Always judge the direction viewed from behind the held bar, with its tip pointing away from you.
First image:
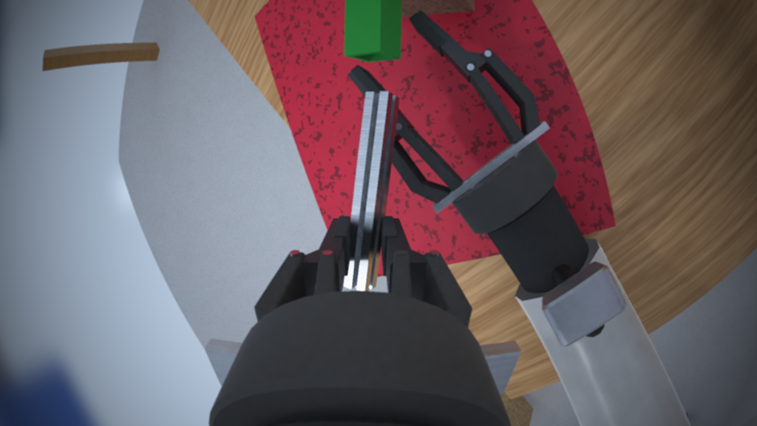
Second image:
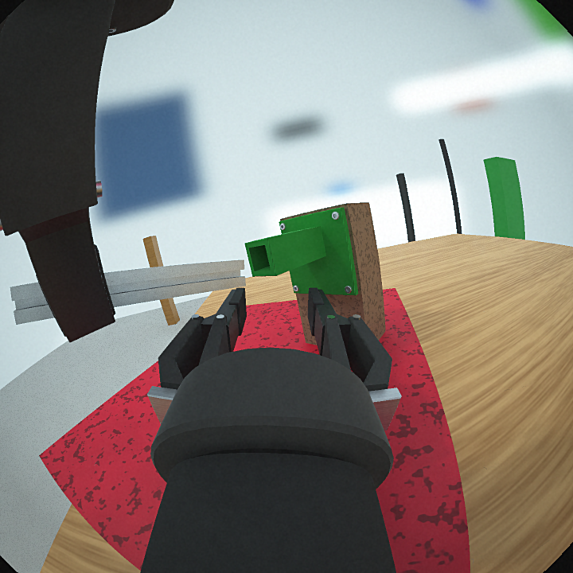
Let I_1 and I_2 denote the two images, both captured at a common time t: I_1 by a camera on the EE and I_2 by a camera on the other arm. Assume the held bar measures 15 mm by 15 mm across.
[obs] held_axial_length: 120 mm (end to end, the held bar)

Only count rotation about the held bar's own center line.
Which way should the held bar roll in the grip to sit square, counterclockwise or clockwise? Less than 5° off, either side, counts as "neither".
Clockwise
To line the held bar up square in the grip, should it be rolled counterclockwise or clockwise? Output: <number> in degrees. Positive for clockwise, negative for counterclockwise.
30
